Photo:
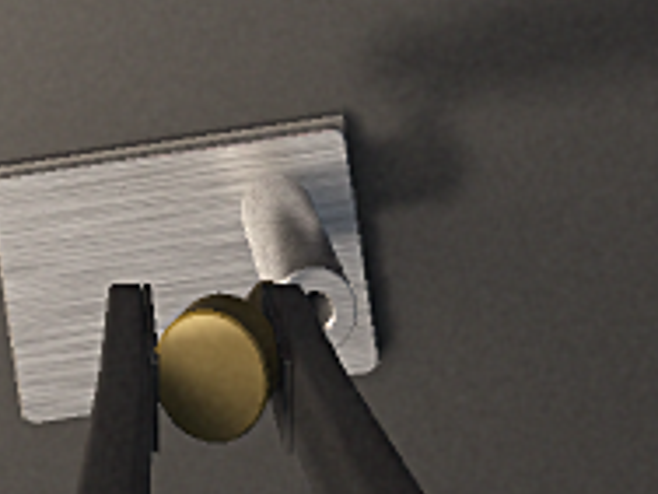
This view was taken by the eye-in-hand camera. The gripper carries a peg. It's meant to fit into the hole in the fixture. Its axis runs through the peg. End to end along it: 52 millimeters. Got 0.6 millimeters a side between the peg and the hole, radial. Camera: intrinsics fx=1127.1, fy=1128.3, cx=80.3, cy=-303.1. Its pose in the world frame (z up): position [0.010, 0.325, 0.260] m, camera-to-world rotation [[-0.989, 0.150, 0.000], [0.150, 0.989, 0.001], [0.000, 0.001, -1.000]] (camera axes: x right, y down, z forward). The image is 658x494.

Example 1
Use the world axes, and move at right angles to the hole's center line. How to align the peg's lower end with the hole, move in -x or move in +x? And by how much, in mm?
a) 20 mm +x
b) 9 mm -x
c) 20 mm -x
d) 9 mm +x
b
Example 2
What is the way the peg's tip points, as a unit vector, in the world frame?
[-0.26, 0.32, -0.91]
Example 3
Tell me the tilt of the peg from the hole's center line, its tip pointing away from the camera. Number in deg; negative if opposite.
22
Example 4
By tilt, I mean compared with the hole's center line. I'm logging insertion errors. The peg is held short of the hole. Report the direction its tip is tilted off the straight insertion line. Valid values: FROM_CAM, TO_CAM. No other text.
FROM_CAM
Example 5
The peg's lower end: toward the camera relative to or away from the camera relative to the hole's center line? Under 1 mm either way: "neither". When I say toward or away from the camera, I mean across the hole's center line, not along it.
Toward
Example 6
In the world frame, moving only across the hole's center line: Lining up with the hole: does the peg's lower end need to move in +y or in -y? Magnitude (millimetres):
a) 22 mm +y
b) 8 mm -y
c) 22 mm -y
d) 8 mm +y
d
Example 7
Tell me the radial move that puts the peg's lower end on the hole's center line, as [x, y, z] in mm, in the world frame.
[-9.0, 8.2, 0.0]
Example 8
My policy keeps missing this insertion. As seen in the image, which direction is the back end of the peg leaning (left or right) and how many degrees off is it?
Left, 11 degrees
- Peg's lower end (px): (267, 297)
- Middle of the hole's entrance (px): (315, 311)
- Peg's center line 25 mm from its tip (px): (243, 330)
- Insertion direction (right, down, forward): [0.00, 0.00, 1.00]
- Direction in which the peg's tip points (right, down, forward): [0.31, 0.28, 0.91]
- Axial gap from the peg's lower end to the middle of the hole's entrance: 8 mm
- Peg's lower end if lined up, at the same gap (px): (324, 334)
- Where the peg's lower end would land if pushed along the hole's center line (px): (260, 275)
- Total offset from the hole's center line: 12 mm
